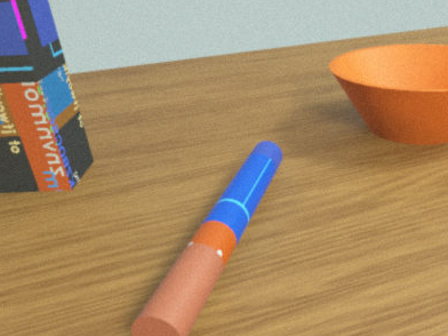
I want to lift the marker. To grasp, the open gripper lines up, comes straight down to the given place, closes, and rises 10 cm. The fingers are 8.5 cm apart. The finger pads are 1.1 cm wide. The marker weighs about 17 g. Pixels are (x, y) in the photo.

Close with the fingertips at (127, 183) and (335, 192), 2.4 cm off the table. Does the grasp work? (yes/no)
no
